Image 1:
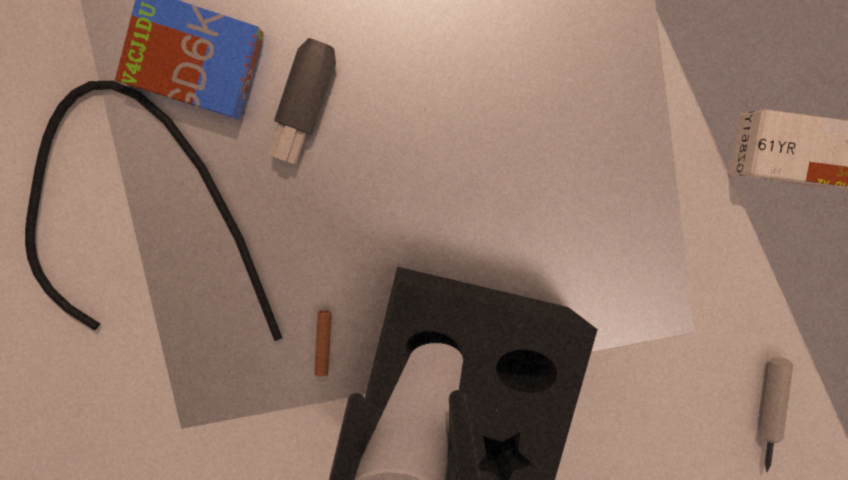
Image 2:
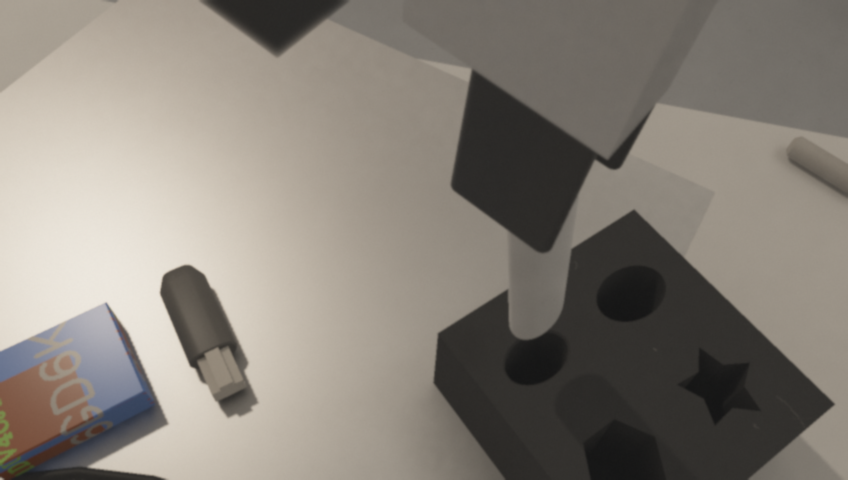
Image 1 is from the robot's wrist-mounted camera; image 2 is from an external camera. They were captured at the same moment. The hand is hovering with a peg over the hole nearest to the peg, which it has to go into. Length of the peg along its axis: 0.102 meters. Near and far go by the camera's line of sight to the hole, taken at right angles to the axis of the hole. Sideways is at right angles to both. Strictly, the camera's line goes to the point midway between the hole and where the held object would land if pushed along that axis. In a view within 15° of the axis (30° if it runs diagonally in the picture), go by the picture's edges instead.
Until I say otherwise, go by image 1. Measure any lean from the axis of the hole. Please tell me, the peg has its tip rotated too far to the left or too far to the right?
Too far to the right.
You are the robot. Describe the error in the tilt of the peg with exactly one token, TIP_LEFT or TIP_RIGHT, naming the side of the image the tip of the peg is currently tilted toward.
TIP_RIGHT
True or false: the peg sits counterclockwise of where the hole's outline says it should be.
True.
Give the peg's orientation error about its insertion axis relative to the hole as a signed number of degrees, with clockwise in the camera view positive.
-16°
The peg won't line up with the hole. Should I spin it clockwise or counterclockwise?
Spin it 16° clockwise.
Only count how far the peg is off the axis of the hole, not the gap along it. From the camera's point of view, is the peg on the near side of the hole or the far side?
The near side.
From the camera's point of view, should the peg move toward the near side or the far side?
Toward the far side.
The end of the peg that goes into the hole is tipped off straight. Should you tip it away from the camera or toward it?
toward
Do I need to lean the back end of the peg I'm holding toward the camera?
No.
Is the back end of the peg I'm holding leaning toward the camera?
Yes.
